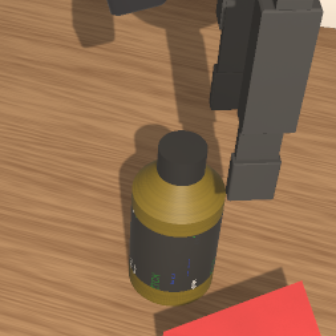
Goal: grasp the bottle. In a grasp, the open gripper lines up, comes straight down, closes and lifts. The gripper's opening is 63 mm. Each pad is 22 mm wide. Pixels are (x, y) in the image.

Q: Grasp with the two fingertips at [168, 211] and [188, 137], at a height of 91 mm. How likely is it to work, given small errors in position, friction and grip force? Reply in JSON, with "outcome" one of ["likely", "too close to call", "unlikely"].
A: {"outcome": "likely"}
